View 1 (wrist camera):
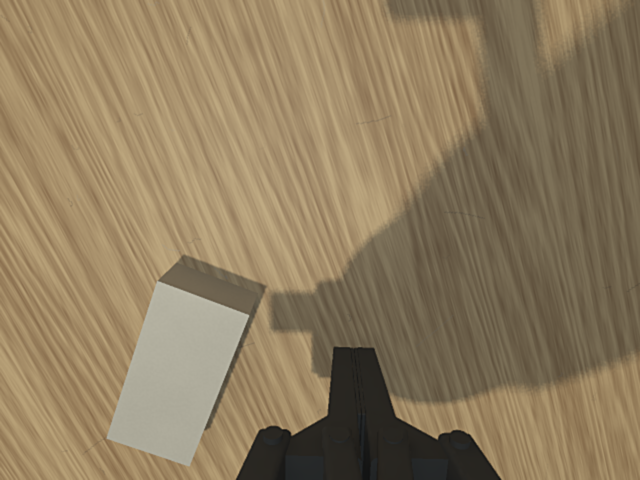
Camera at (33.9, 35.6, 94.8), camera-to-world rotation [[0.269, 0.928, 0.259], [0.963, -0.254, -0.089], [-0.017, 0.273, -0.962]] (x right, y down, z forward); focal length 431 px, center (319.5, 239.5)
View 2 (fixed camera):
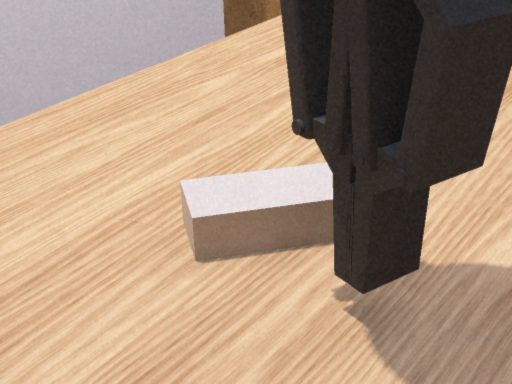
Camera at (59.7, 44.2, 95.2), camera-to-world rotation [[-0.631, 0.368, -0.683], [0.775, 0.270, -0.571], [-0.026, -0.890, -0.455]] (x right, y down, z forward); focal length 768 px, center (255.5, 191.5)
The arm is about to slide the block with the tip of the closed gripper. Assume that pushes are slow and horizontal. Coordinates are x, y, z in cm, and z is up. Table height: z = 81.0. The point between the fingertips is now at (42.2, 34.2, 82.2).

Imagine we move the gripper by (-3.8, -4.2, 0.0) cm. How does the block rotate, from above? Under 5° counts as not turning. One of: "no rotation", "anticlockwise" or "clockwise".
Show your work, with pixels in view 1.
The push goes from (352, 377) to (195, 306).
In view 1, it goes mostly left.
The center of mass is at (183, 365). Projected to the push's height, it's at (179, 370).
The push's line passes above the center of mass.
Pushing left, above the center of mass, turns it counterclockwise.
Answer: anticlockwise
